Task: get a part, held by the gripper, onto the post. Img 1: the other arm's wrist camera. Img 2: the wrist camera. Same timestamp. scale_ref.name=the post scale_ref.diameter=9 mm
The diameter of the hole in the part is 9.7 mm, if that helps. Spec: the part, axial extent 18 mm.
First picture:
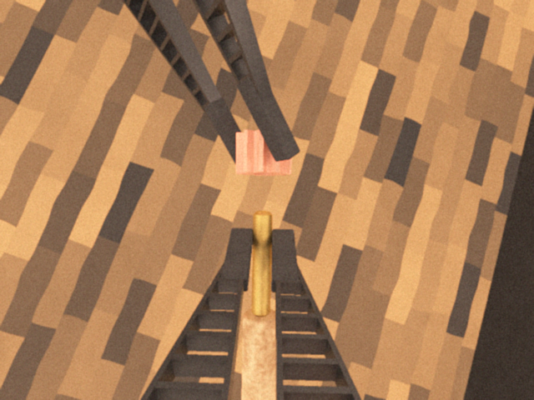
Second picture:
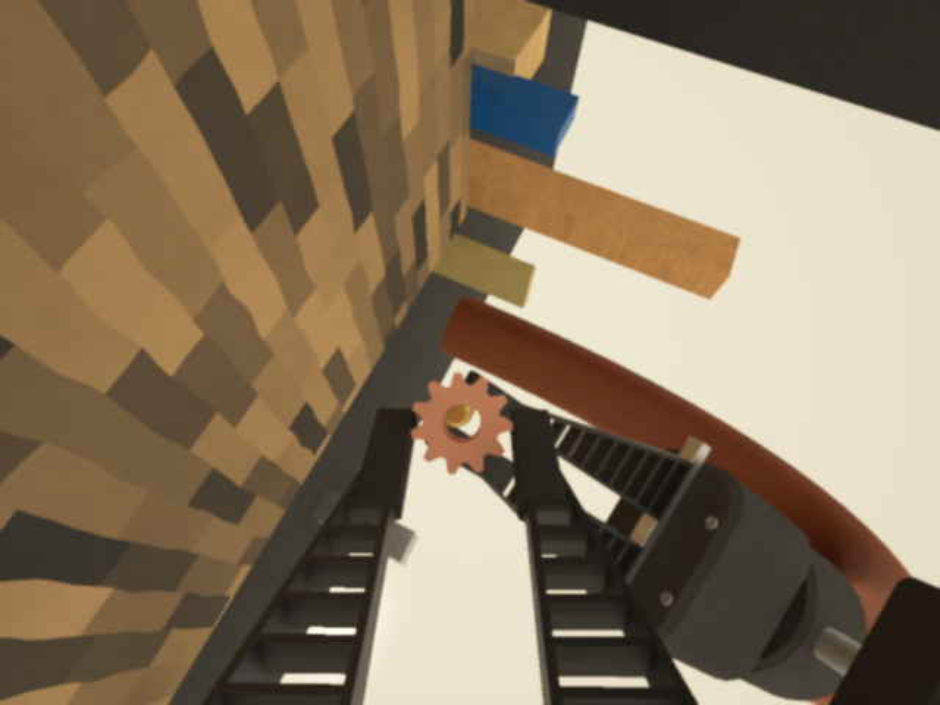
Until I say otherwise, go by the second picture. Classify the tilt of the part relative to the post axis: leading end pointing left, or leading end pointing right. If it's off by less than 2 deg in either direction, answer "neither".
Right
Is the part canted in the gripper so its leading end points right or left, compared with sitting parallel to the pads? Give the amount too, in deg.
0 deg
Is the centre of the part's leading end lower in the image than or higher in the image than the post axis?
Lower
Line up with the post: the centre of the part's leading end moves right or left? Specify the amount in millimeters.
Left, 2 mm
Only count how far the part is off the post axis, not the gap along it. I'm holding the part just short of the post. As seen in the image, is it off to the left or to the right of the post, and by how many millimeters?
To the right, 2 mm
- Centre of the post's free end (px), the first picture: [263, 211]
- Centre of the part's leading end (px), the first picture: [263, 173]
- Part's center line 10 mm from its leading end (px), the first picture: [263, 152]
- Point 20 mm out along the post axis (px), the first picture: [263, 168]
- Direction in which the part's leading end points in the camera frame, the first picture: [-0.01, 1.00, 0.01]
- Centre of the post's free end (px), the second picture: [456, 412]
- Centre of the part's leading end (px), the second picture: [463, 420]
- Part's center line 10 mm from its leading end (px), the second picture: [462, 422]
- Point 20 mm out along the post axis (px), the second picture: [457, 416]
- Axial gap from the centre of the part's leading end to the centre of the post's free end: 18 mm
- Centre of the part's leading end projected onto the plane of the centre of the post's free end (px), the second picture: [461, 417]
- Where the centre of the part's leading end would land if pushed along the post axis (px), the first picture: [262, 212]
